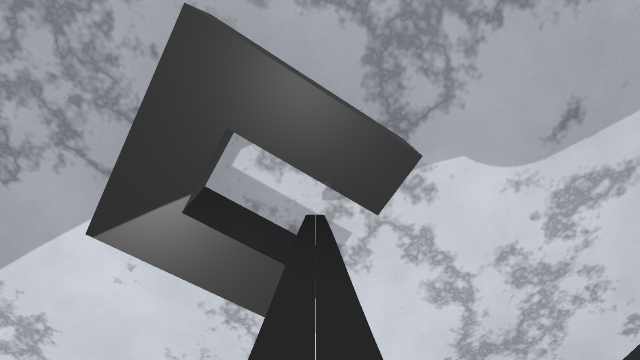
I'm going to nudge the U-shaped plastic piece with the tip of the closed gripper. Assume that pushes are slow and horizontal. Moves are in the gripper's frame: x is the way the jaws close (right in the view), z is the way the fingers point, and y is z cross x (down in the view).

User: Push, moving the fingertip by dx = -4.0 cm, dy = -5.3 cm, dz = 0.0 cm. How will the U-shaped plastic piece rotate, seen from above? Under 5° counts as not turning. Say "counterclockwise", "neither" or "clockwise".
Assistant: counterclockwise
